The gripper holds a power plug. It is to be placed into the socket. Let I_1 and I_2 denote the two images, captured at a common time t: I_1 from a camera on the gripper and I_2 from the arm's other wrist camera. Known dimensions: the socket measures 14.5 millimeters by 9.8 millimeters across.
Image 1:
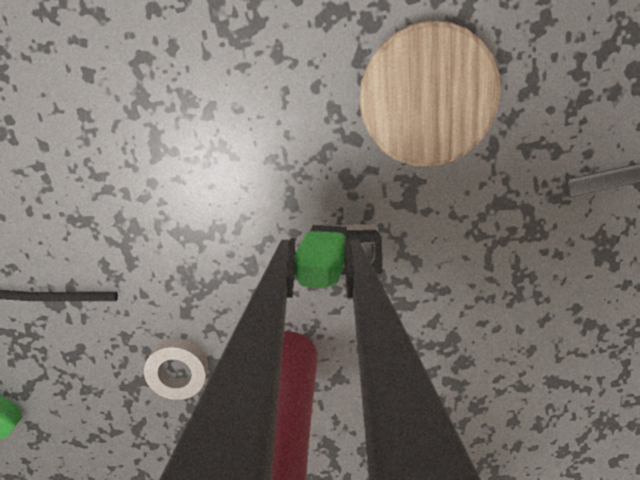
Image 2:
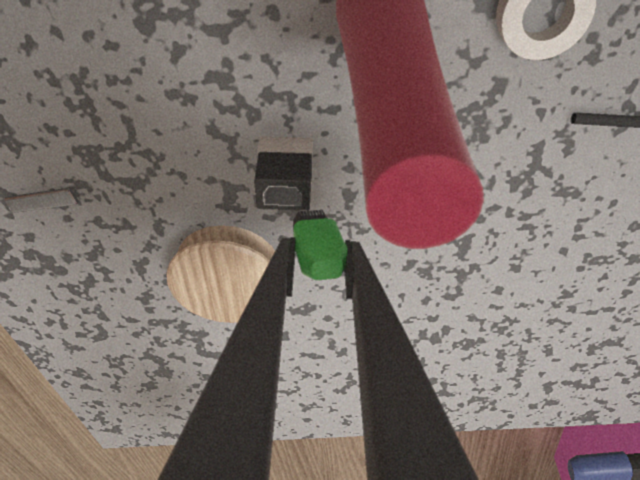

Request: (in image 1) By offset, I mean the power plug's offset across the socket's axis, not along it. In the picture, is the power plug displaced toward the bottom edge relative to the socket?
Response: No
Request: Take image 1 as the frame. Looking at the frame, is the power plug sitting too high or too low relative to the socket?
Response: Too high
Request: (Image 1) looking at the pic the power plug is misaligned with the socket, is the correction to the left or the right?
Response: to the right
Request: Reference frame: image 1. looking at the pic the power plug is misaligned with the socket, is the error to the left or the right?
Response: to the left
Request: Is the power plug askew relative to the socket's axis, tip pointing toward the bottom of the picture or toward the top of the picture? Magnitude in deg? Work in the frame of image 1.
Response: 17 deg up
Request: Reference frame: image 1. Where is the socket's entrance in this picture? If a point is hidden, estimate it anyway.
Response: (356, 255)
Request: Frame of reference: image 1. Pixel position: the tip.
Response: (330, 235)
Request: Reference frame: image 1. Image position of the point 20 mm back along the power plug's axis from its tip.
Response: (320, 259)
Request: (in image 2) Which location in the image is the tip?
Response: (310, 220)
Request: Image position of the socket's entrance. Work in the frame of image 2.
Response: (282, 196)
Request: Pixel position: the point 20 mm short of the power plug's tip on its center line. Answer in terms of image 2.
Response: (319, 248)
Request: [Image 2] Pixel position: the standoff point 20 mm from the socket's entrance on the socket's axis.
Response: (278, 235)
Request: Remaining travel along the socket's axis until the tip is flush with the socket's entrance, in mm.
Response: 3.8 mm
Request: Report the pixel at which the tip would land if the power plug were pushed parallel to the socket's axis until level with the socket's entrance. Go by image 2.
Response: (310, 213)
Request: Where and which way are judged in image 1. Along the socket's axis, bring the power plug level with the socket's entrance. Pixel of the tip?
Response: (329, 234)
